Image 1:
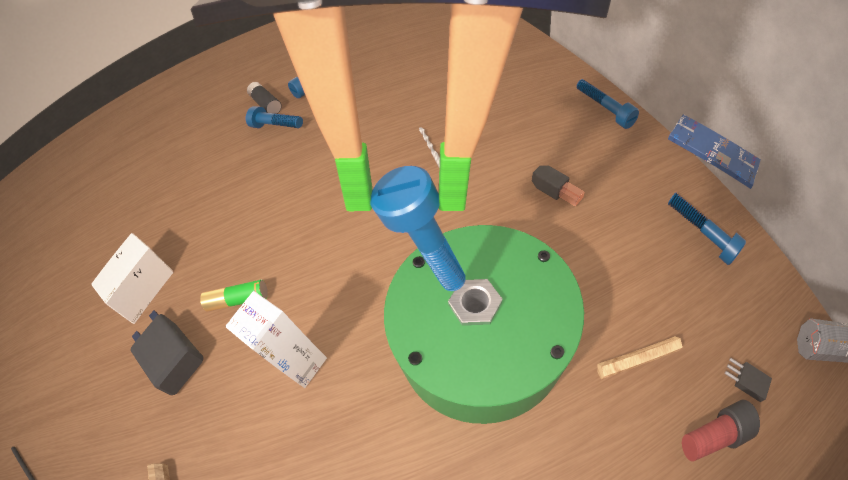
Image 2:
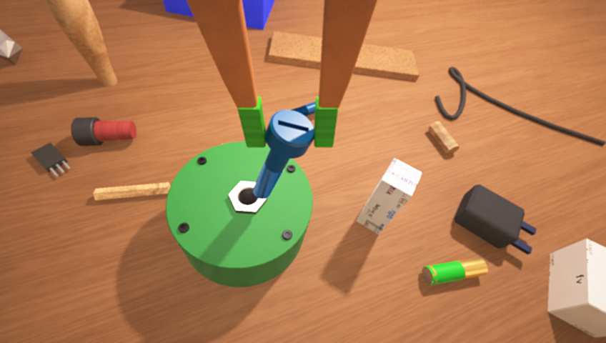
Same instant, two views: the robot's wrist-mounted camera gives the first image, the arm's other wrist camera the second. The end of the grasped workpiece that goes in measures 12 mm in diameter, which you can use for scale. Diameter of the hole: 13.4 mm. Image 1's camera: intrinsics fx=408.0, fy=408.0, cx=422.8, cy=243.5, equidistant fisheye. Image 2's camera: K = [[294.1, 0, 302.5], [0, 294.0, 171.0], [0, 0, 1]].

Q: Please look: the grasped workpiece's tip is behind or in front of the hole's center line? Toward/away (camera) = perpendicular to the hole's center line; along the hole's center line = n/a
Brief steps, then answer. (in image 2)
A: Image 2: bottom at (261, 191), hole at (248, 195)
Image 1: bottom at (453, 280), hole at (475, 299)
Let g be the gap along the axis, d the offset away from image 2's camera, and s the offset to the right in image 2
s ≈ 9.1 mm
In image 2 it looks 2.1 mm out along the axis: 0.49 g + 0.87 d - 0.04 s = 2.1
In image 1 it looks 9.2 mm out along the axis: 0.45 g - 0.88 d - 0.15 s = 9.2
Solving: g = 13.8 mm, d = -4.9 mm
So: In front
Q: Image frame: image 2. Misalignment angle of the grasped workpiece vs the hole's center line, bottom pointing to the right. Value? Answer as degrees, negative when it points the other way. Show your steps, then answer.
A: Bottom at (261, 191)
50 mm back along its center line: (283, 146)
If it were straight, that would be at (261, 142)
The difference has a component of 21.9 px to the right
At about 1.95 px/mm, that's 21.9 / 1.95 = 11.2 mm
Its back end leans asin(11.2 / 50) = 13° that way, so its bottom points to the left
So: -13
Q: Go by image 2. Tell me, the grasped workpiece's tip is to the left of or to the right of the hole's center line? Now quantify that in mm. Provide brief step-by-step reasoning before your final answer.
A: Bottom at (261, 191), hole at (248, 195)
Gap along the axis ≈ 13.6 mm
Pushed straight in, it lands at (261, 201)
Its miss has a component of 13.3 px to the right
Scale that way ≈ 1.47 px/mm
Offset = 13.3 / 1.47 = 9.0 mm
So: Right, 9.0 mm
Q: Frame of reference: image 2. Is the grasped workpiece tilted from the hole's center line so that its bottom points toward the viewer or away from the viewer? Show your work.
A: Bottom at (261, 191)
50 mm back along its center line: (283, 146)
If it were straight, that would be at (261, 142)
The difference has a component of 2.8 px toward the viewer
At about 1.51 px/mm, that's 2.8 / 1.51 = 1.9 mm
Its back end leans asin(1.9 / 50) = 2° that way, so its bottom points away from the viewer
So: Away
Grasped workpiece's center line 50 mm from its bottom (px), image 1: (415, 215)
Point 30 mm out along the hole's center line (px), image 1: (474, 267)
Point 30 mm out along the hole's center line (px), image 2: (246, 171)
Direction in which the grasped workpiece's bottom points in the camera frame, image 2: [-0.34, 0.52, 0.78]
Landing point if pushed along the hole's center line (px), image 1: (455, 294)
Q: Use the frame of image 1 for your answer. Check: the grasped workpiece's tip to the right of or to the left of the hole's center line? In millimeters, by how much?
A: Left, 9.5 mm
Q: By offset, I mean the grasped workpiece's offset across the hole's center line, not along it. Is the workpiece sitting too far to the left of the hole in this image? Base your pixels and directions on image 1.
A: Yes
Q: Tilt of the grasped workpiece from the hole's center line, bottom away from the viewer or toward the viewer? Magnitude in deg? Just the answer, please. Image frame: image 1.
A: Toward, 1°
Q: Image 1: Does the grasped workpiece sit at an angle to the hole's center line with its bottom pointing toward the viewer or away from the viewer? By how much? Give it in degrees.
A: Toward, 1°
